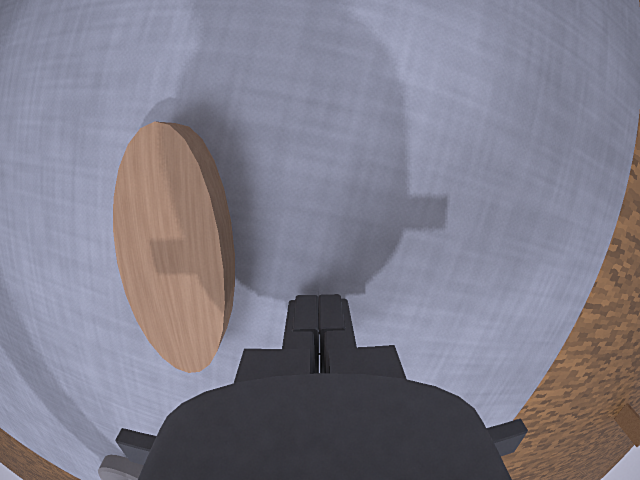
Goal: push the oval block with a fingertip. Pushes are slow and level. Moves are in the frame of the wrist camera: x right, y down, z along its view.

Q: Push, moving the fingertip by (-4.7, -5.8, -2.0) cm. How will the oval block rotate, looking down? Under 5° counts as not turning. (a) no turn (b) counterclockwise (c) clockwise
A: b
